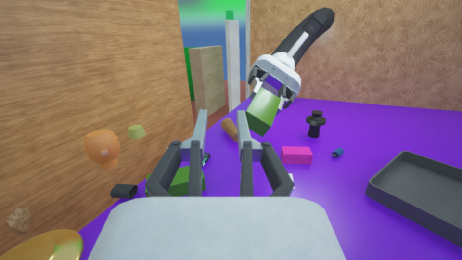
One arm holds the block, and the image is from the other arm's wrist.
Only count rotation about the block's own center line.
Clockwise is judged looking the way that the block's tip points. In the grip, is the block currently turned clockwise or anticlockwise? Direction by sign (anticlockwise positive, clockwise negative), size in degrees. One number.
-3
